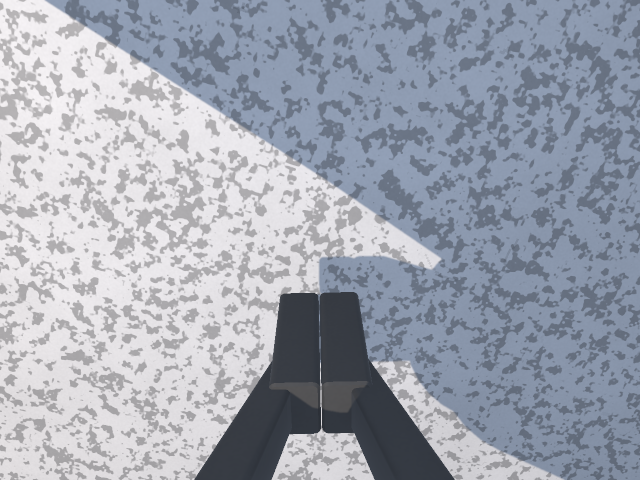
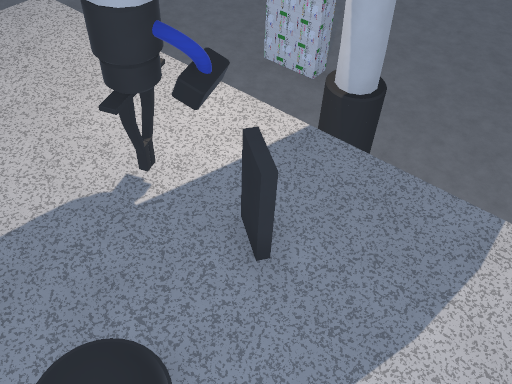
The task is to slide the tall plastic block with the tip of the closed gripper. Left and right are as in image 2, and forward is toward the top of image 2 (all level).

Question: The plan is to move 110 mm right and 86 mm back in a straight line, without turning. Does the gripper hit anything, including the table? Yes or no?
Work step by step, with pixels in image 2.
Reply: Path of the gripper's tip: (147, 165) to (241, 224)
Height above the table: 29 mm to 29 mm
After 122 mm, a finger hits the tall plastic block at (244, 132).
Answer: Yes
